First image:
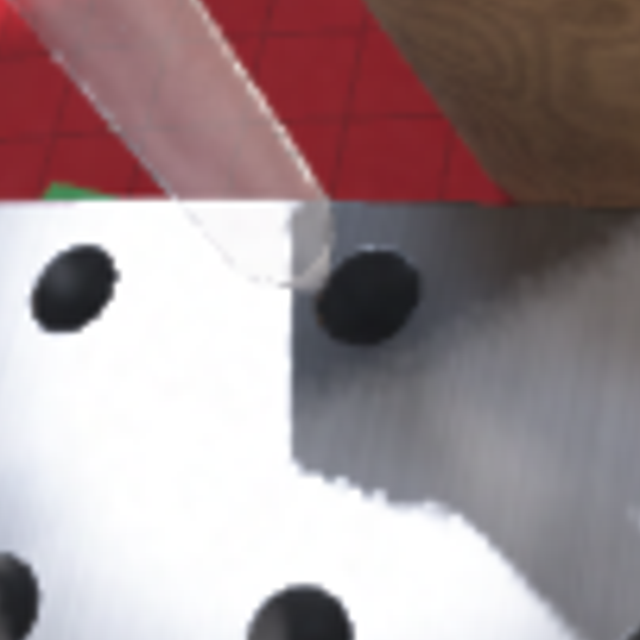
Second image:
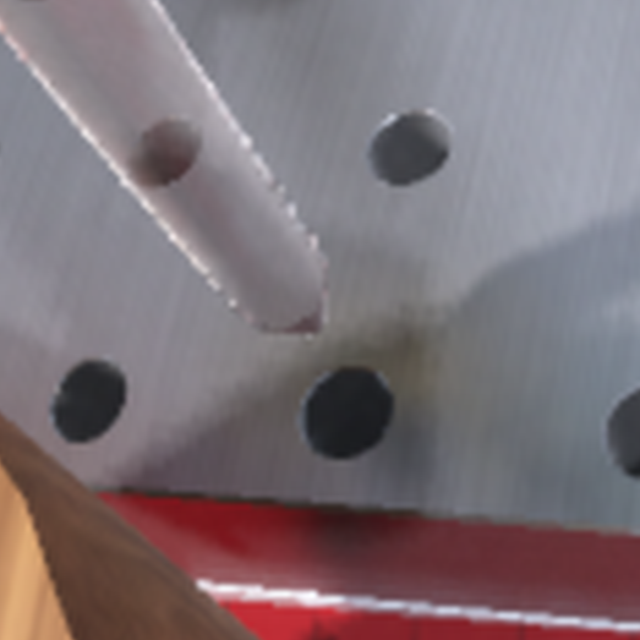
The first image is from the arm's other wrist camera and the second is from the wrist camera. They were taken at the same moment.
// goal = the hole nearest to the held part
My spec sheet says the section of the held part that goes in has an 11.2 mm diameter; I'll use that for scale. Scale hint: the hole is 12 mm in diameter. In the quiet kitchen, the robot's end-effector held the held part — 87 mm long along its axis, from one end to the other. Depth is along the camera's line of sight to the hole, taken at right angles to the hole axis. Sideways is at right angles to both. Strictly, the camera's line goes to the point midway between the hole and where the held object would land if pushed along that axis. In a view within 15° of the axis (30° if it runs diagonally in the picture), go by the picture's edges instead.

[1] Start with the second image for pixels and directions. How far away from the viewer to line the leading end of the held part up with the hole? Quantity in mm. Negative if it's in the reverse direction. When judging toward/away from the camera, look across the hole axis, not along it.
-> -4
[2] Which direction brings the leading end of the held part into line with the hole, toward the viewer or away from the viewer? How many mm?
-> 4 mm toward
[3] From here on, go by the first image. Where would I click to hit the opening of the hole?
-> [367, 295]
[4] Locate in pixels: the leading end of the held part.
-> [314, 279]
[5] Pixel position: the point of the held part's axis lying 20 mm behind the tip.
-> [238, 179]
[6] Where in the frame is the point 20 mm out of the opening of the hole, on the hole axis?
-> [304, 207]
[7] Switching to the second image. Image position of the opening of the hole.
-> [345, 412]
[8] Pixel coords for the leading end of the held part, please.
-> [312, 324]
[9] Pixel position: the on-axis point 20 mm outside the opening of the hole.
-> [286, 343]
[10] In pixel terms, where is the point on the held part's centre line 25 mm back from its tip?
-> [227, 213]
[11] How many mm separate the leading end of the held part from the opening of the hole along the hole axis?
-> 14 mm
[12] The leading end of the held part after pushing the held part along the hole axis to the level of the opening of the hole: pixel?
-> [352, 374]
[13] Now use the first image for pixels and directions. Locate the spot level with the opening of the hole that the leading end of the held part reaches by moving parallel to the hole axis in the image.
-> [359, 337]
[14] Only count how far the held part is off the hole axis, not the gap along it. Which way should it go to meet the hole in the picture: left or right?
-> Right
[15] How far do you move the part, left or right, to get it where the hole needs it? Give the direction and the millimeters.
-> 3 mm right
